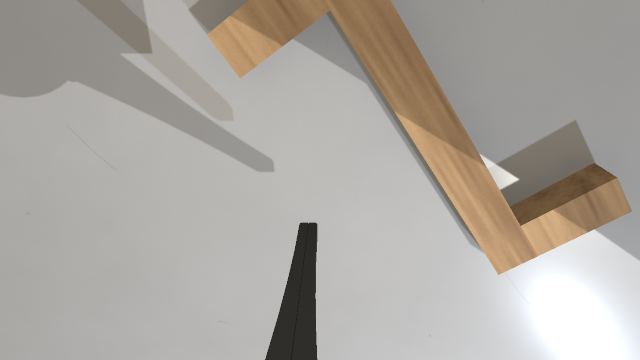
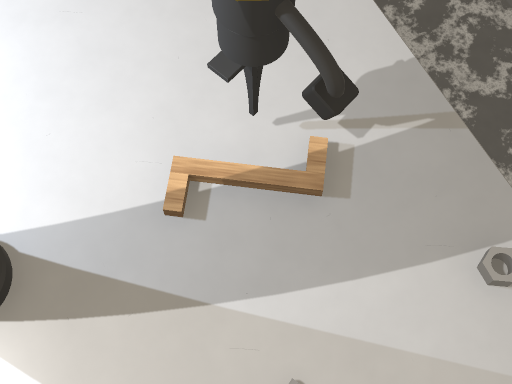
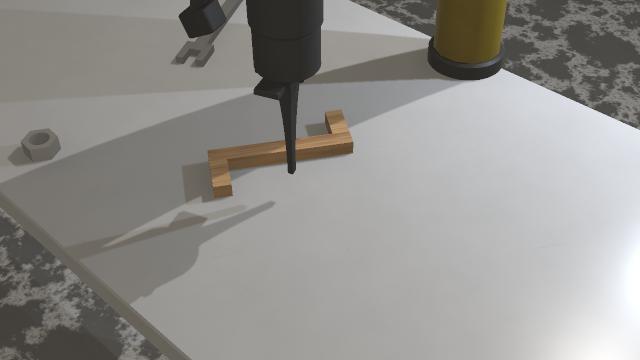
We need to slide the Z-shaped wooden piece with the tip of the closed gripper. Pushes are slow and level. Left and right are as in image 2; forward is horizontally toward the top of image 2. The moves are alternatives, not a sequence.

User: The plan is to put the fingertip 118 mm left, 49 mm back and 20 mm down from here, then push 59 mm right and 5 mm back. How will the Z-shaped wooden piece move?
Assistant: It slides along with almost no turn.

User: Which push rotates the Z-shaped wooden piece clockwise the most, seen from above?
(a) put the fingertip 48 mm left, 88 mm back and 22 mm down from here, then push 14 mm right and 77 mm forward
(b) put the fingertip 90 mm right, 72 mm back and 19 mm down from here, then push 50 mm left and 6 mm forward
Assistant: (a)

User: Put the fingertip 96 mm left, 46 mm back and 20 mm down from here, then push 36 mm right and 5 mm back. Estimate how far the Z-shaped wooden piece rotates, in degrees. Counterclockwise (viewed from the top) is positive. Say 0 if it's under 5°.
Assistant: 0

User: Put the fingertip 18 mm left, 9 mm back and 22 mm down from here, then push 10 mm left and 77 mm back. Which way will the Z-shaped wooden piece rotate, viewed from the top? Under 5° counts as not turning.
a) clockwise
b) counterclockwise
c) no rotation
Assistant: b

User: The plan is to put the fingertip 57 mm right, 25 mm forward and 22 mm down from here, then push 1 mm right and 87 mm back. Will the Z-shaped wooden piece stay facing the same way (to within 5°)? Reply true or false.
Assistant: false

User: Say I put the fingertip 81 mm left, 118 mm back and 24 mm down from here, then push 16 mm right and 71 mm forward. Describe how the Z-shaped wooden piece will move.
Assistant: It slides, and turns clockwise by about 25° (seen from above).
